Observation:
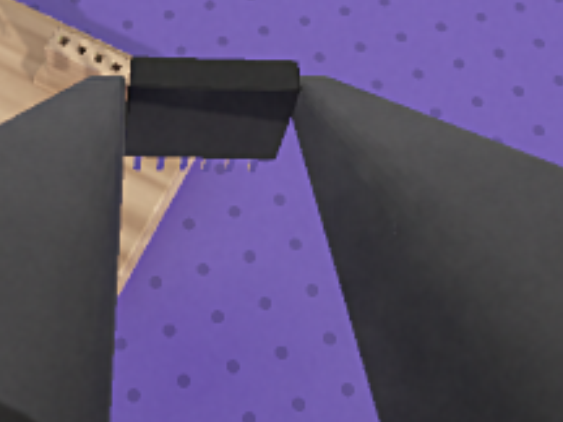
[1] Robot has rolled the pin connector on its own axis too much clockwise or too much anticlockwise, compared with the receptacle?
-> anticlockwise

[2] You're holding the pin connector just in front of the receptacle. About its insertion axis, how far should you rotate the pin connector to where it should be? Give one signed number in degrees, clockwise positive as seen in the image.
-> +28°

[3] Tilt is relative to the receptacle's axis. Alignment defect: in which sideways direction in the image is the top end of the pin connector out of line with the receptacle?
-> Right

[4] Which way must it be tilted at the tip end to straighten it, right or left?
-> right

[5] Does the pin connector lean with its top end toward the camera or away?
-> toward

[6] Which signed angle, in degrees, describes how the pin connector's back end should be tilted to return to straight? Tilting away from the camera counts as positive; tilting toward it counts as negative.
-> +2°

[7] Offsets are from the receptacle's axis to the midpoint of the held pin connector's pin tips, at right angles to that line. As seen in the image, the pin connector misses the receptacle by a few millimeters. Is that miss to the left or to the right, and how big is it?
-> To the right, 14.0 mm

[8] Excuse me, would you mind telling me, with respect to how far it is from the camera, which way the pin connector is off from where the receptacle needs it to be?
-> Too near the camera
